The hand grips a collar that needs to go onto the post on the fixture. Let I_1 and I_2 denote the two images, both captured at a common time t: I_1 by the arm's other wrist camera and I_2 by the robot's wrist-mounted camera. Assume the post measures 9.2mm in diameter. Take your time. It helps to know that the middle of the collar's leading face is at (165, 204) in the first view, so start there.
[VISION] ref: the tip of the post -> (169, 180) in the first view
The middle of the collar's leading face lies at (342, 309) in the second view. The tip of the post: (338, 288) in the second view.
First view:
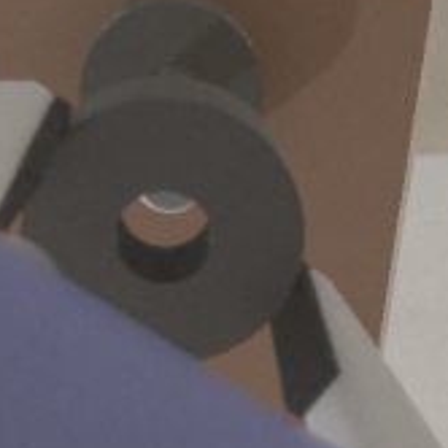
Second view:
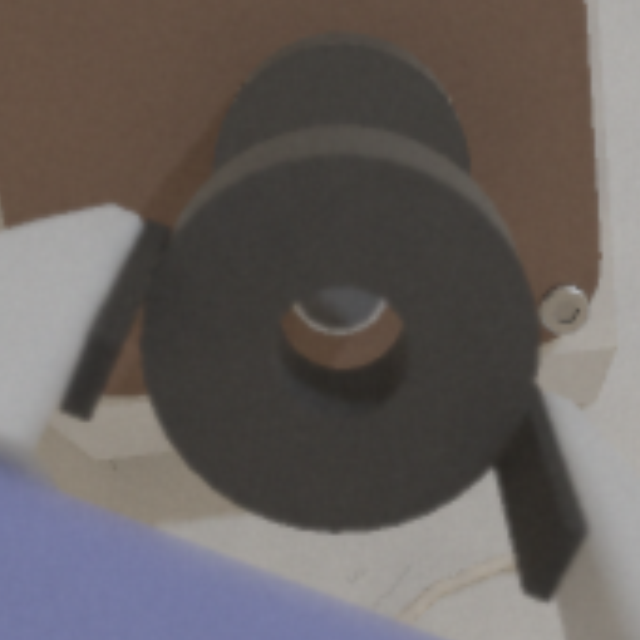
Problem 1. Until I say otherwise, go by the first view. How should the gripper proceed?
It's lined up and straight, so guide it straight on.

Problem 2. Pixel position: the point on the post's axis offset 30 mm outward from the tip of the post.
(167, 269)

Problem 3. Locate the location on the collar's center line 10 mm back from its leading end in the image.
(164, 233)

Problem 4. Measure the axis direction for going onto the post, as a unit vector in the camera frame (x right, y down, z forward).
[-0.04, -0.40, 0.92]

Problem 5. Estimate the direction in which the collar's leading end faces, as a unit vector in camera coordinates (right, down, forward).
[-0.04, -0.40, 0.92]

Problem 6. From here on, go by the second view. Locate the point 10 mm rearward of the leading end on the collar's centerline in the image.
(341, 347)

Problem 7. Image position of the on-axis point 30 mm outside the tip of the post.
(334, 407)

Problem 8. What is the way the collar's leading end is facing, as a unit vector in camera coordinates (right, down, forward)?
[-0.04, -0.40, 0.92]

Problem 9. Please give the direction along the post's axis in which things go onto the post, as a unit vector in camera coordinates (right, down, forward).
[-0.04, -0.39, 0.92]

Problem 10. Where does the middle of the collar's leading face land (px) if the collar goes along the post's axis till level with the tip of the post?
(342, 282)

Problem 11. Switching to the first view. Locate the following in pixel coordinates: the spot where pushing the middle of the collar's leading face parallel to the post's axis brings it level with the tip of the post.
(166, 184)

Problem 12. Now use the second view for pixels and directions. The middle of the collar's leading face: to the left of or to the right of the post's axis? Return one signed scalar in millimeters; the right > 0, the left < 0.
0.3

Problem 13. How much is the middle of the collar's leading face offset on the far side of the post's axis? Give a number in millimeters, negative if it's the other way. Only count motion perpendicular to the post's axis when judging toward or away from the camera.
-0.6

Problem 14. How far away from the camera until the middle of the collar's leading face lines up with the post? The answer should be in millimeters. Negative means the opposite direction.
0.6
